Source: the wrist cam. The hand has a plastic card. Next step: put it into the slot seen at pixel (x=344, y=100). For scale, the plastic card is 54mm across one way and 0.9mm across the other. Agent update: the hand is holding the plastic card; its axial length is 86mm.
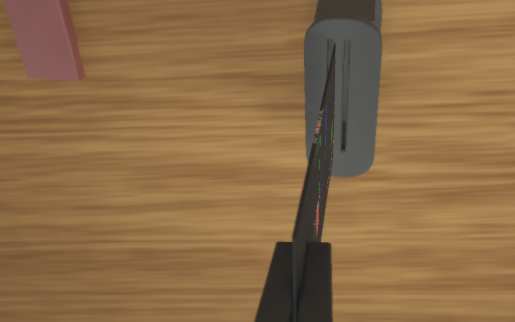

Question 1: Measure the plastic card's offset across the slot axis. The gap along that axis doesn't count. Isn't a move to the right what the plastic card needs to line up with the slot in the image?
Yes

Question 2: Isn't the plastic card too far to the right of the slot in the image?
No

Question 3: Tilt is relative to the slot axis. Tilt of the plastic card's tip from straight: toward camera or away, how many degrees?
Away, 3°

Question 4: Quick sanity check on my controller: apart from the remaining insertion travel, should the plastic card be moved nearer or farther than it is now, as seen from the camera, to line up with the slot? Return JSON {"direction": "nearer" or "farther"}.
{"direction": "farther"}

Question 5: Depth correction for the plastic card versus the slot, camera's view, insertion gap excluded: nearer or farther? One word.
farther
